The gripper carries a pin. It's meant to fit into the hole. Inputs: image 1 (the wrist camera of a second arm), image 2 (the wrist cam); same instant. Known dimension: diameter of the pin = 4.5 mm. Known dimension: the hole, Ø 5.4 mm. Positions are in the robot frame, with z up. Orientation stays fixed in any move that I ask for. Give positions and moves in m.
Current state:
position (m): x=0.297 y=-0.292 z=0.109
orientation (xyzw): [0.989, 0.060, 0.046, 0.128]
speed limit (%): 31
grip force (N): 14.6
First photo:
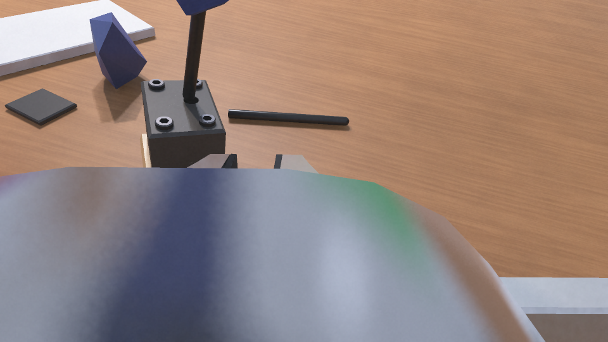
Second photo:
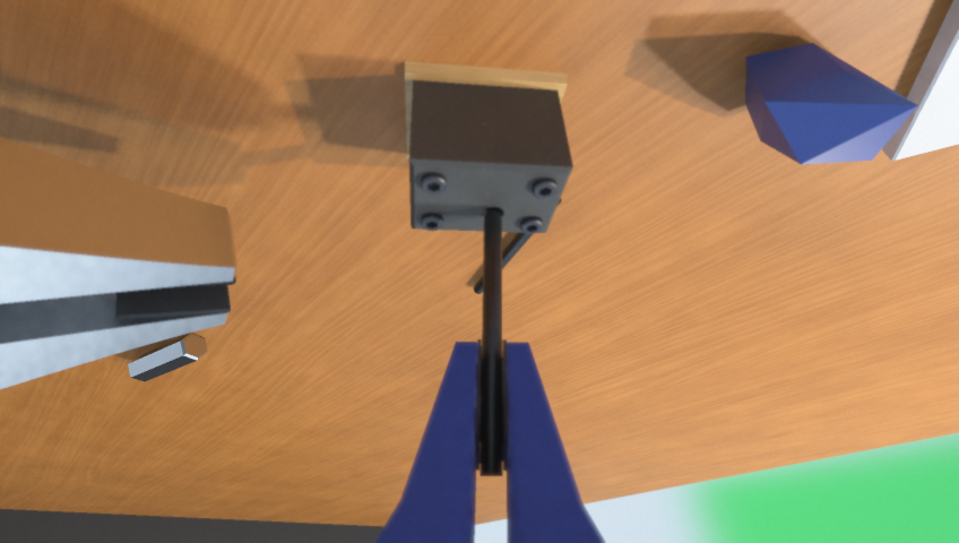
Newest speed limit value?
31%
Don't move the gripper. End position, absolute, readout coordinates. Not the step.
x=0.297 y=-0.292 z=0.109
